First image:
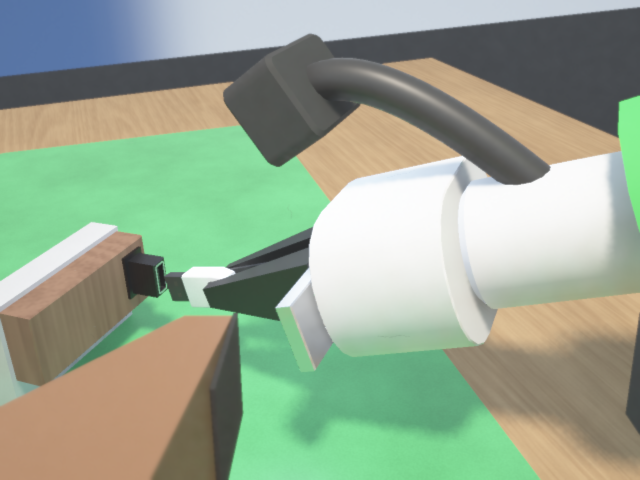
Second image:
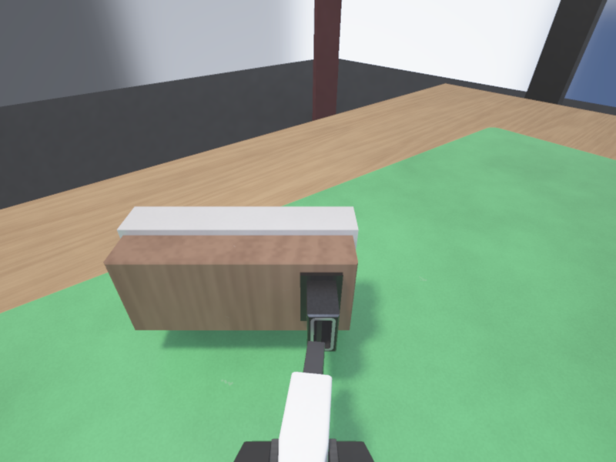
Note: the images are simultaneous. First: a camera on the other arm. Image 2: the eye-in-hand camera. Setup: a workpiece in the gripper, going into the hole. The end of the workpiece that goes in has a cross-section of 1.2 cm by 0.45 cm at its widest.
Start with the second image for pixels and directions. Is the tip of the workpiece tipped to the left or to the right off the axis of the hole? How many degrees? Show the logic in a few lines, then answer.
Tip at (315, 358)
20 mm back along its center line: (307, 427)
If it were straight, that would be at (318, 440)
The difference has a component of 10.0 px to the left
At about 4.67 px/mm, that's 10.0 / 4.67 = 2.1 mm
Its tail end leans asin(2.1 / 20) = 6° that way, so its tip points to the right
Answer: right, 6°

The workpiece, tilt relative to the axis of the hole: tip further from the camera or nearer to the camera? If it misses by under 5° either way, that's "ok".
further

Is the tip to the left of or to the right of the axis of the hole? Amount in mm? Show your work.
Tip at (315, 358), hole at (322, 335)
Gap along the axis ≈ 5.8 mm
Pushed straight in, it lands at (315, 340)
Its miss has a component of 7.5 px to the left
Scale that way ≈ 3.62 px/mm
Offset = 7.5 / 3.62 = 2.1 mm
Answer: left, 2.1 mm

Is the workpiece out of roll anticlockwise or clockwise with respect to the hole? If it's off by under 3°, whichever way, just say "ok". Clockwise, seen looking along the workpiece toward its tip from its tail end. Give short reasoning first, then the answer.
Across its tip, its midline runs from (307, 358) to (324, 359)
Matched to the hole, that would run from (307, 358) to (324, 359)
So it's rolled about 0°
Answer: ok

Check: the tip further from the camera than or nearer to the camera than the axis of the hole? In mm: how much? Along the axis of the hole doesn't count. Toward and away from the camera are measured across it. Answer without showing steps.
further, 2.3 mm

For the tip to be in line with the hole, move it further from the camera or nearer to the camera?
nearer
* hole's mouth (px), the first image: (161, 277)
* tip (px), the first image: (171, 286)
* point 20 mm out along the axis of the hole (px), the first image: (201, 284)
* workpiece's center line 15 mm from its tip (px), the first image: (197, 287)
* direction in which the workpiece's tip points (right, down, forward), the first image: [-0.85, 0.02, 0.53]
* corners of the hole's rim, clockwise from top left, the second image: (313, 320), (332, 320), (330, 348), (313, 348)
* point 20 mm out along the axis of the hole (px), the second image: (326, 408)
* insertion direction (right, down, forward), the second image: [0.00, -0.60, 0.80]
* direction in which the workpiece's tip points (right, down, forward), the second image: [0.12, -0.40, 0.91]
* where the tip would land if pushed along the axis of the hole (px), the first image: (159, 284)
